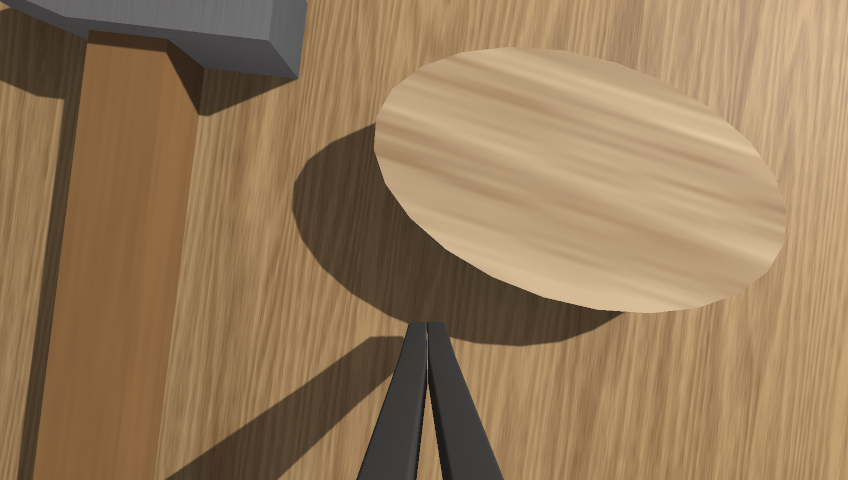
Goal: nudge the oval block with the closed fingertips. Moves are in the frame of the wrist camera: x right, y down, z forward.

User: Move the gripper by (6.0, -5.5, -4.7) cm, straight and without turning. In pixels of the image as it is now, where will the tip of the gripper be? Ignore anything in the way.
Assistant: (714, 125)

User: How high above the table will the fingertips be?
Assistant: 5.9 cm

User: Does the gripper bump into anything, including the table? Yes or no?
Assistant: Yes
